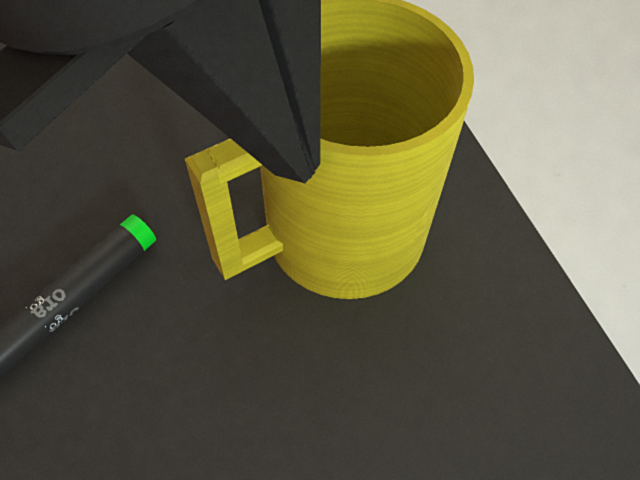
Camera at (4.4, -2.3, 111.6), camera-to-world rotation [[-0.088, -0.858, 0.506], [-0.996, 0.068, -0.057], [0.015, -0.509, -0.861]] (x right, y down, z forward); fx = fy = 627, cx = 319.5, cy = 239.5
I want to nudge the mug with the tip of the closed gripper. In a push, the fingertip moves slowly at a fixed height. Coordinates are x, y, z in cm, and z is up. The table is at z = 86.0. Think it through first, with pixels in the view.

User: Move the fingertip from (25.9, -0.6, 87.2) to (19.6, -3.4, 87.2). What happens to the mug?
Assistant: Center of mass: (339, 176)
Path: (241, 123) to (306, 224)
Looking along the push, its line passes 1.3 cm right of the center of mass.
Pushing on the right turns it counterclockwise.
Answer: It slides, and turns counterclockwise by about 20° (seen from above).
